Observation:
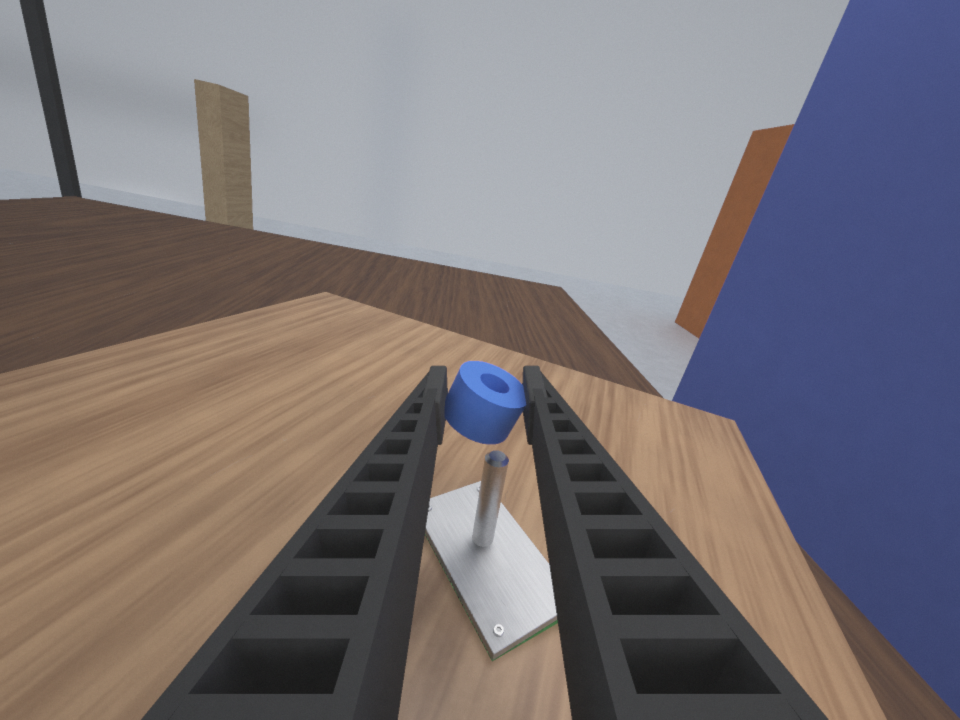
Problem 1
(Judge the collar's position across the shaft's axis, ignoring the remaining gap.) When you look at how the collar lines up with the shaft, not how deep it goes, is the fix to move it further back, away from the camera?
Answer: No
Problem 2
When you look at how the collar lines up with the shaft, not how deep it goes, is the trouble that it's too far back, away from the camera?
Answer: Yes
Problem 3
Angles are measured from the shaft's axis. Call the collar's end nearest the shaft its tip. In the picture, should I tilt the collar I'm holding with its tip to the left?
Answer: No
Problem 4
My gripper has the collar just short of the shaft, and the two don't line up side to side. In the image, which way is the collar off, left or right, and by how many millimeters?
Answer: Left, 10.7 mm
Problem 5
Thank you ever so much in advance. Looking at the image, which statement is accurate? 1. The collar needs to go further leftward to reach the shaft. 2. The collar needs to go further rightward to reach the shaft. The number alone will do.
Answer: 2
